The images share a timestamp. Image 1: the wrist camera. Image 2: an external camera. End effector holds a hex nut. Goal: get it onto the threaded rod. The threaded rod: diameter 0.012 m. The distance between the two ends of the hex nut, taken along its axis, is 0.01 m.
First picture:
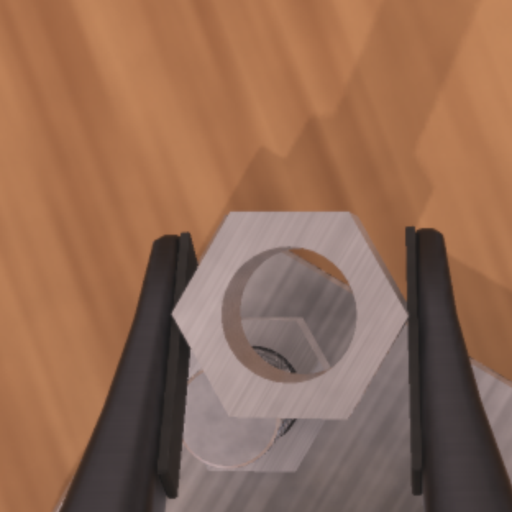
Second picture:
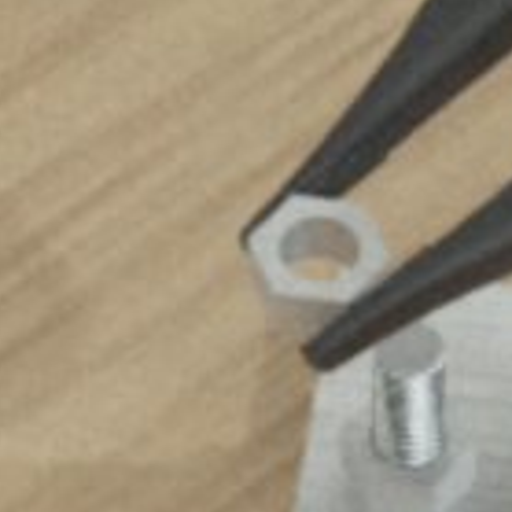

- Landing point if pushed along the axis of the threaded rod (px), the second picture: (319, 328)
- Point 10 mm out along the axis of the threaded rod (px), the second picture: (410, 307)
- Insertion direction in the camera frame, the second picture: [-0.04, 0.55, 0.83]
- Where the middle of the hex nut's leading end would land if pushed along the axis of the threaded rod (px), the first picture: (309, 308)
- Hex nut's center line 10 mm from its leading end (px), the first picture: (289, 314)
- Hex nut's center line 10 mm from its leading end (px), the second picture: (319, 249)
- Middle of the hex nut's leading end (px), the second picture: (318, 289)
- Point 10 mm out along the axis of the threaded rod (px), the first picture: (213, 427)
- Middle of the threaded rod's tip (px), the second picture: (410, 347)
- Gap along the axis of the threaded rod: 9.6 mm

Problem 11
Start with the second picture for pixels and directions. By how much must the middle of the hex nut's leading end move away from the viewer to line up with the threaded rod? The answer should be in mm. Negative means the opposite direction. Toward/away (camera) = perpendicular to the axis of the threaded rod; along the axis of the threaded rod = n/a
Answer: -3.8

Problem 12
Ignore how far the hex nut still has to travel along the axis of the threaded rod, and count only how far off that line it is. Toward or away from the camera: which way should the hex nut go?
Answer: Toward the camera
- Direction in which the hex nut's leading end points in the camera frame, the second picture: [-0.07, 0.52, 0.85]
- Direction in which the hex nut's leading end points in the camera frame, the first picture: [0.10, -0.01, 0.99]
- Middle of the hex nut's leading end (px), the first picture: (302, 311)
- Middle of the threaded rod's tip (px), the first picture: (227, 416)
